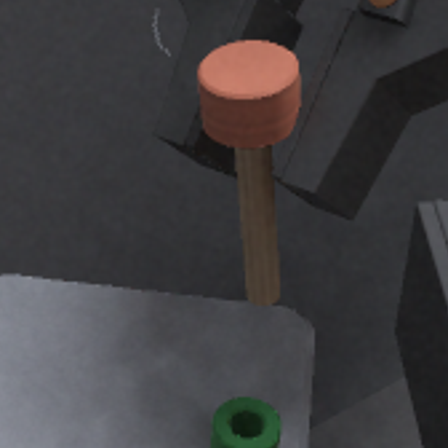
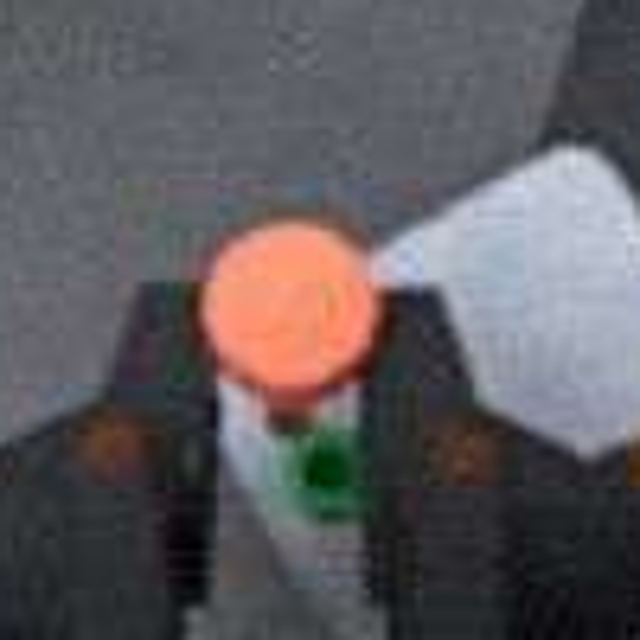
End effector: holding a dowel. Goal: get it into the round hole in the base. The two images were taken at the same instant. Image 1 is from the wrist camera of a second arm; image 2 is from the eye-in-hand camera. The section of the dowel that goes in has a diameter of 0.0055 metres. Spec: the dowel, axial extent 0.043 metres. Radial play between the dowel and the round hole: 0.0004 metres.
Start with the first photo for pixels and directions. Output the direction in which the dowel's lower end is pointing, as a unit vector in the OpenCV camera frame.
[0.11, 0.73, 0.67]
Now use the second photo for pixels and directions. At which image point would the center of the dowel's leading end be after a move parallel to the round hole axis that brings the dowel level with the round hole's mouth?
(327,468)
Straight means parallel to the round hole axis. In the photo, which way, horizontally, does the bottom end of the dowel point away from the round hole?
Left
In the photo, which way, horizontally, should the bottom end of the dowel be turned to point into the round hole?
Right
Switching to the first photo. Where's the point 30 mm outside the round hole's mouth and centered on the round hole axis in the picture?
(261,310)
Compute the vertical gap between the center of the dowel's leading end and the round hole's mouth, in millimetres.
34
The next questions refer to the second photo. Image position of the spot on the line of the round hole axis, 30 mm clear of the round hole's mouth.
(294,424)
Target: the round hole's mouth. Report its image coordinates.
(327,469)
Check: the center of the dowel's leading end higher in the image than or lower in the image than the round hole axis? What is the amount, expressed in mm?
0 mm
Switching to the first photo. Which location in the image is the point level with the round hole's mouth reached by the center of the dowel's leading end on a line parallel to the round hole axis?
(247,423)
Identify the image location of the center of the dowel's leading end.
(263,294)
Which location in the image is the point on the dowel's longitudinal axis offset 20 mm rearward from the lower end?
(256,197)
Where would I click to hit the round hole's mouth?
(247,422)
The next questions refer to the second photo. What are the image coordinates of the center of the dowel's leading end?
(289,417)
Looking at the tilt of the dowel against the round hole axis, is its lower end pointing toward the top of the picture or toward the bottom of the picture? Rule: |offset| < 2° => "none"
none
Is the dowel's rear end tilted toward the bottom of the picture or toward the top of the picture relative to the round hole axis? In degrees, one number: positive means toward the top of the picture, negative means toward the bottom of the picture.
0.9
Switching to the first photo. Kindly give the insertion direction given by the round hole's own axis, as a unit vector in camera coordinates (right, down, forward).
[-0.03, 0.68, 0.73]
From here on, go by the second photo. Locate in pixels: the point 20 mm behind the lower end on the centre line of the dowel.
(290,372)
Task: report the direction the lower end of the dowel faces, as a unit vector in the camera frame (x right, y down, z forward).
[-0.02, 0.25, 0.97]
